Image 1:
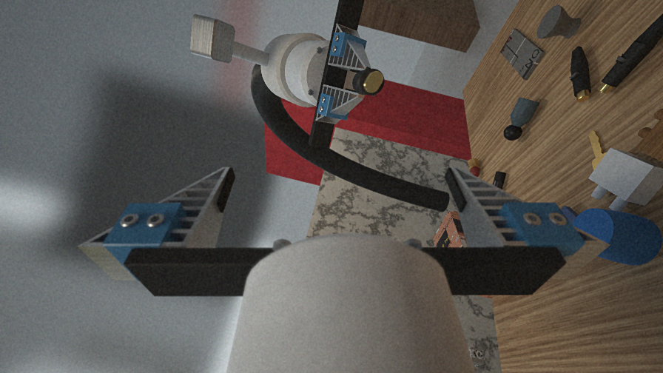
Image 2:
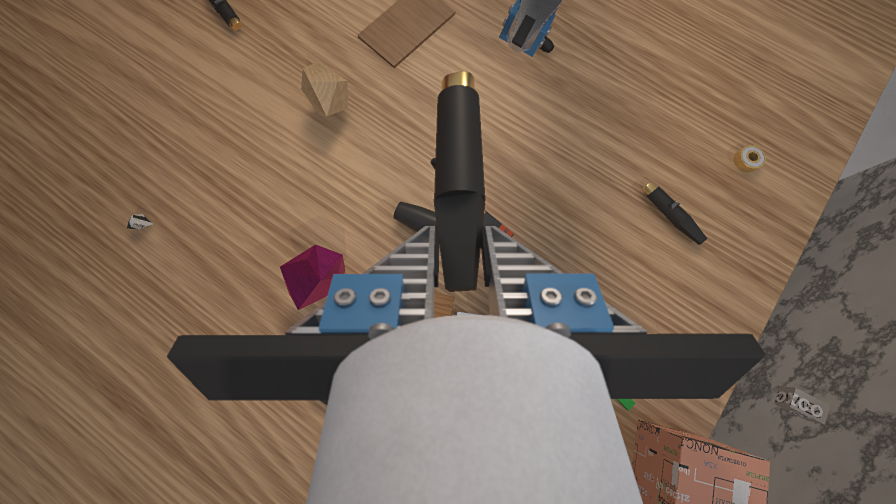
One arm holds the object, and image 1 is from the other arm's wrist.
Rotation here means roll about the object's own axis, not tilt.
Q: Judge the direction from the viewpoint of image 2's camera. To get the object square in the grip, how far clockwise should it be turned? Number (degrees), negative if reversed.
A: 18
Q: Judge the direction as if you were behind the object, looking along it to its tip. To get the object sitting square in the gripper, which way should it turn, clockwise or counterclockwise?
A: Clockwise
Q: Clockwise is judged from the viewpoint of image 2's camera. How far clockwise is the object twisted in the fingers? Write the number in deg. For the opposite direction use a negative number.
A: -18
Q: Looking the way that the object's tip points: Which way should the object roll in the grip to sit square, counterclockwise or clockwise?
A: Clockwise
